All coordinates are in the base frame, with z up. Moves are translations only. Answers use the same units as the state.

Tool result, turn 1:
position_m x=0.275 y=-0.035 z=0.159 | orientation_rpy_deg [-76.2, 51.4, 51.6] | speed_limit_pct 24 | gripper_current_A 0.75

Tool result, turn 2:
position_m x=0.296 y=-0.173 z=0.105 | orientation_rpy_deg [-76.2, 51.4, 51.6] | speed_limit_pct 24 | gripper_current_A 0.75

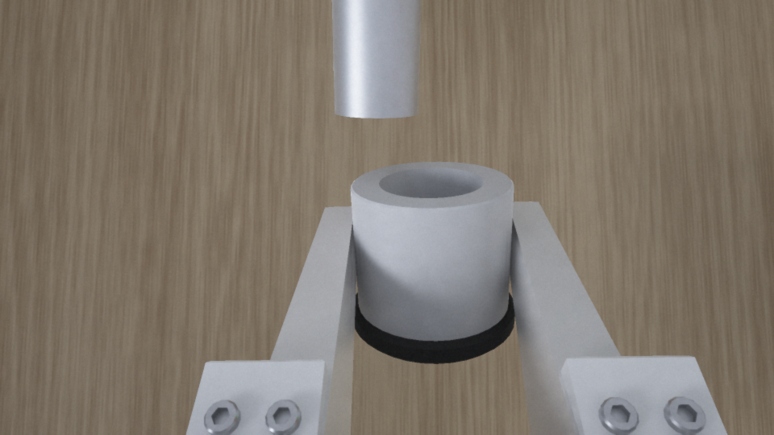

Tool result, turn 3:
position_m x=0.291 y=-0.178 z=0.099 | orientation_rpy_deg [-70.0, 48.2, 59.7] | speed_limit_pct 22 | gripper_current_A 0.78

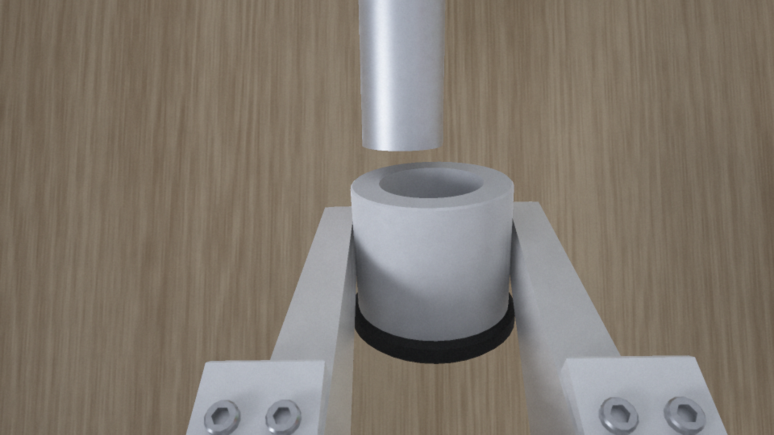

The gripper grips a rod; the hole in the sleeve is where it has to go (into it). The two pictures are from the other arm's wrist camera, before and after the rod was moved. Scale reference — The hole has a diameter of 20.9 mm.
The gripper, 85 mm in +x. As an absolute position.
x=0.376 y=-0.178 z=0.099
